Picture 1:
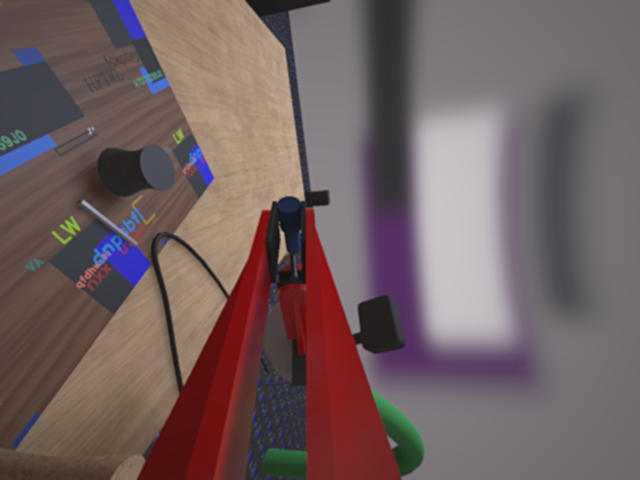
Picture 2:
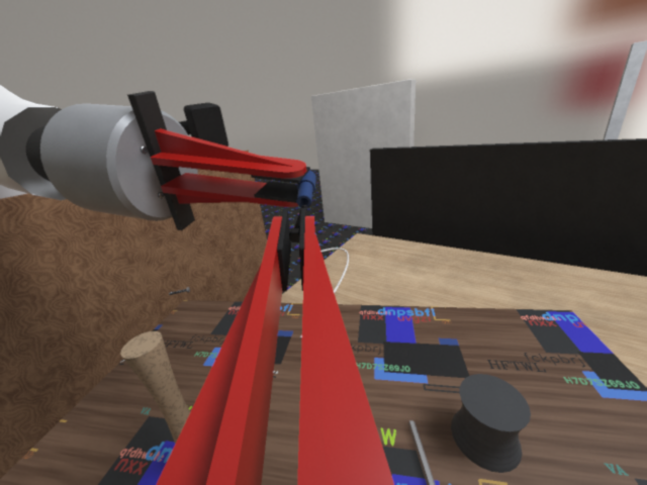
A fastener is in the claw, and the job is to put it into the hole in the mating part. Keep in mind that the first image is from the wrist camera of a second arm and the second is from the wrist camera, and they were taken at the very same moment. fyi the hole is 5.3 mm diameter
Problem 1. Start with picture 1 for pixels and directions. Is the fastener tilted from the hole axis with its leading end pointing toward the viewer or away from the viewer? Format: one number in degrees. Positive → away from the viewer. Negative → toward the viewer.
5.4
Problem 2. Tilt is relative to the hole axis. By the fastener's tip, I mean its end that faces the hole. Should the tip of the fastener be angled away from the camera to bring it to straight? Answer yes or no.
no
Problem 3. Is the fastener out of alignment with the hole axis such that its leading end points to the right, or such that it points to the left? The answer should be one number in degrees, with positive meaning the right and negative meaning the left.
0.9
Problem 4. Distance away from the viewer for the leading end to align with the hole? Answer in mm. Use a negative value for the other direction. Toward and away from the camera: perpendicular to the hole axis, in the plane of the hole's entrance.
-0.9
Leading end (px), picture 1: (292,253)
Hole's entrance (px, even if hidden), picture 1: (293,248)
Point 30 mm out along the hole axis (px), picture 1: (296,274)
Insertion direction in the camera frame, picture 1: [0.01, -0.62, -0.78]
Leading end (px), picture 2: (304,207)
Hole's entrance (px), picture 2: (304,201)
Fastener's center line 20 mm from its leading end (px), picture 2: (298,226)
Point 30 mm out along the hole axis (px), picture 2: (300,229)
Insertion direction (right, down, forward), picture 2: [0.01, -0.58, 0.81]
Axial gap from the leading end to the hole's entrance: 5.6 mm
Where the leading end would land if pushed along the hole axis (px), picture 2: (305,203)
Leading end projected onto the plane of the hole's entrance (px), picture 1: (291,247)
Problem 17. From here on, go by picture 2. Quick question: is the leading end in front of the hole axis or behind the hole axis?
Behind
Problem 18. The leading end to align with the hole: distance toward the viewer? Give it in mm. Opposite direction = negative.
0.9
